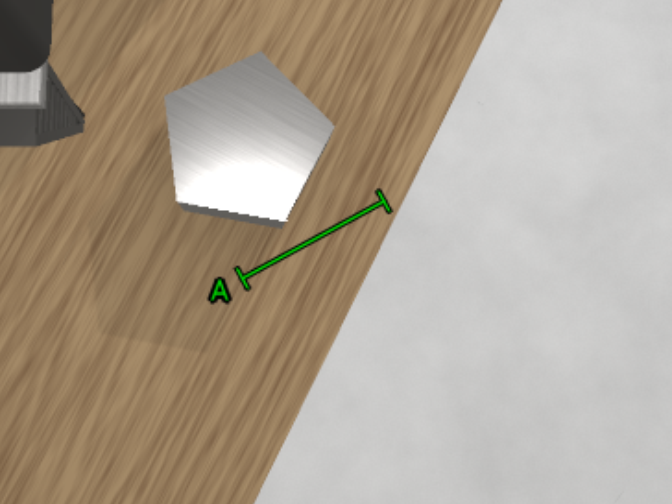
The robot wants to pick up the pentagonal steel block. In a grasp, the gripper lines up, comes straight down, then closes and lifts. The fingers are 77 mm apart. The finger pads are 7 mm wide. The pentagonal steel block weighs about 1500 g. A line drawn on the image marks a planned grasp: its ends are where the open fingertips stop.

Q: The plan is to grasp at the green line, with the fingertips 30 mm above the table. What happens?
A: The fingers miss it, and close on air.
